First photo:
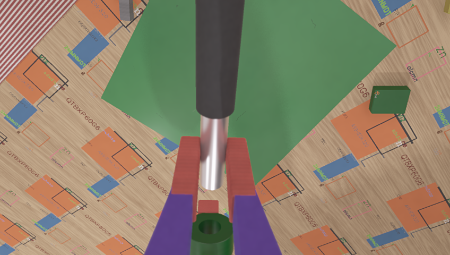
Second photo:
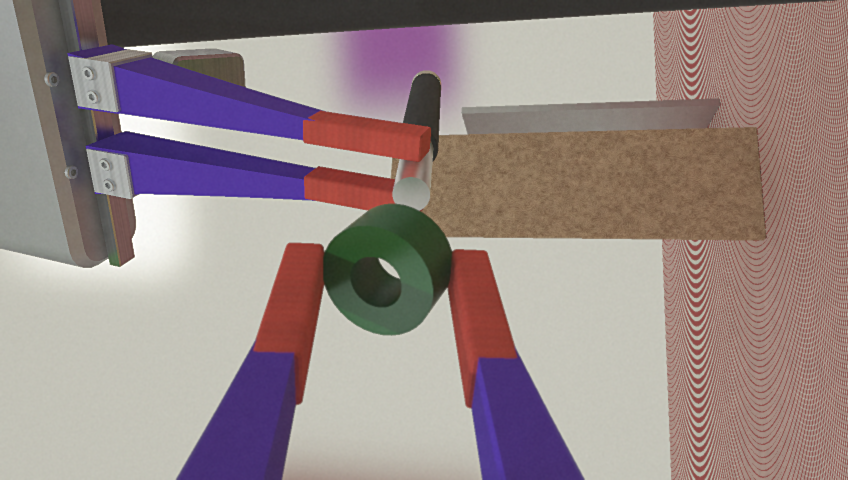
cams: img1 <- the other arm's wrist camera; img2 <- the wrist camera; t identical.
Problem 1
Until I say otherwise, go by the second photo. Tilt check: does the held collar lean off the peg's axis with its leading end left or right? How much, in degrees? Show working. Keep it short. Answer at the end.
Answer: Leading end at x=401, y=255
10 mm back along its center line: x=384, y=273
If it were straight, that would be at x=398, y=276
The difference has a component of 14.3 px left
At about 4.33 px/mm, that's 14.3 / 4.33 = 3.3 mm
Its rear end leans asin(3.3 / 10) = 19° that way, so its leading end points right
Answer: Right, 19 degrees

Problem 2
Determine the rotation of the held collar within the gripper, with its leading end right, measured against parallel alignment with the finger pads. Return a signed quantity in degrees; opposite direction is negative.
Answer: 24

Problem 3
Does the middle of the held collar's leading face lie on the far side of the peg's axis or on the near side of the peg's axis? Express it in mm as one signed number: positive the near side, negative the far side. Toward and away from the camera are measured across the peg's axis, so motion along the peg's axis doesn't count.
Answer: 0.0
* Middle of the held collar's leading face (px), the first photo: x=209, y=226
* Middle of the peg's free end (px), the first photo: x=211, y=180
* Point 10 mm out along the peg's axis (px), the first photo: x=211, y=193
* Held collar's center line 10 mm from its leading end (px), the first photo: x=209, y=241
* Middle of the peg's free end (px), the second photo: x=411, y=194
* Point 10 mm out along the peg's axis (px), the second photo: x=409, y=208
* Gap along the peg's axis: 38.9 mm
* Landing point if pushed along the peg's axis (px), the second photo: x=410, y=194
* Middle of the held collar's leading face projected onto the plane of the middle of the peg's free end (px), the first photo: x=211, y=181
